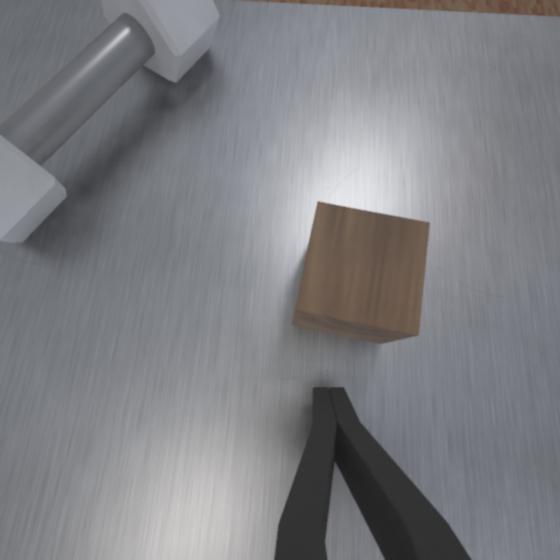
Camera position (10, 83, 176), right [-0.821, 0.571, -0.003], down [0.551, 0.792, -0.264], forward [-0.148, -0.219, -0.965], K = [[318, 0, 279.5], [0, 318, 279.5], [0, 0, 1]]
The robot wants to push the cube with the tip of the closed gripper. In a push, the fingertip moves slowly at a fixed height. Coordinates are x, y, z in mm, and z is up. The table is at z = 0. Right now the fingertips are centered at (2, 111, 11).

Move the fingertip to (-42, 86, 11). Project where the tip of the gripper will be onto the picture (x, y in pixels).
(365, 312)

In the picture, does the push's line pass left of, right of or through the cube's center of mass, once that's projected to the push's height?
Right of it

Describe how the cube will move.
It slides, and turns counterclockwise by about 20° (seen from above).
